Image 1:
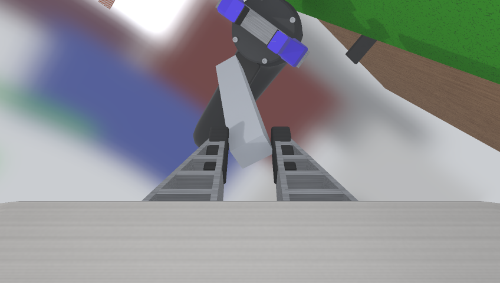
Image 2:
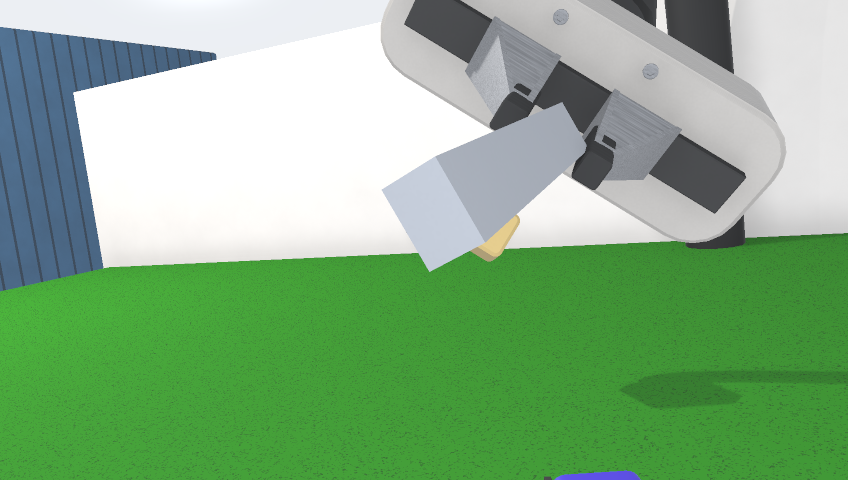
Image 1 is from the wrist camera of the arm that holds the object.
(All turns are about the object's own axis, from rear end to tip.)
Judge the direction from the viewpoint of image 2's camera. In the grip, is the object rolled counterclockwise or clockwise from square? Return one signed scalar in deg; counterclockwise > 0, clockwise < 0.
-27
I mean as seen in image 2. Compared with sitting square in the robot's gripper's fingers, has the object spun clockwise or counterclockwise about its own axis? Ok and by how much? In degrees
Clockwise, 27 deg
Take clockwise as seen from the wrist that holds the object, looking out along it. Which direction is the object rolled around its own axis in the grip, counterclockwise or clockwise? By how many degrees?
Counterclockwise, 27 deg
